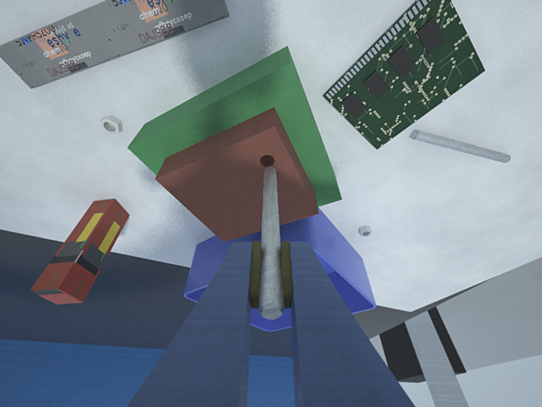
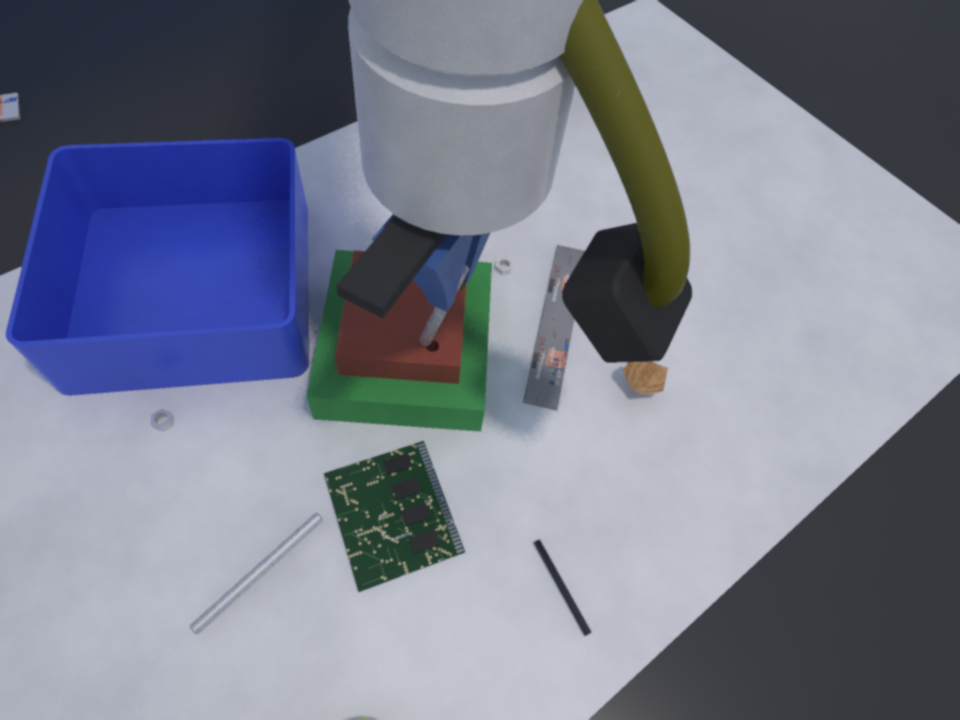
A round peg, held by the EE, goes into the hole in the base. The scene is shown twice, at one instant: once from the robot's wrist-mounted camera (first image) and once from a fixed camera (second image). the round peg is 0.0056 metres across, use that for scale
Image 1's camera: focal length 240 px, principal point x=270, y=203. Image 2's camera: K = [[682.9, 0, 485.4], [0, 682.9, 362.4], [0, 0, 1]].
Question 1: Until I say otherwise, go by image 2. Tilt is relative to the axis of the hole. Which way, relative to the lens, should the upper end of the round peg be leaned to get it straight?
Away from the lens

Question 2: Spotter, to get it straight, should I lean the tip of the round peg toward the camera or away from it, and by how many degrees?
Toward the camera, 7°

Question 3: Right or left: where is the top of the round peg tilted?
right

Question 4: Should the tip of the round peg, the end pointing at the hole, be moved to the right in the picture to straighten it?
Yes

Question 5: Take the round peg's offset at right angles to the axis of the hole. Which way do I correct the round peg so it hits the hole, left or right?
right

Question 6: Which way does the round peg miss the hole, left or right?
left
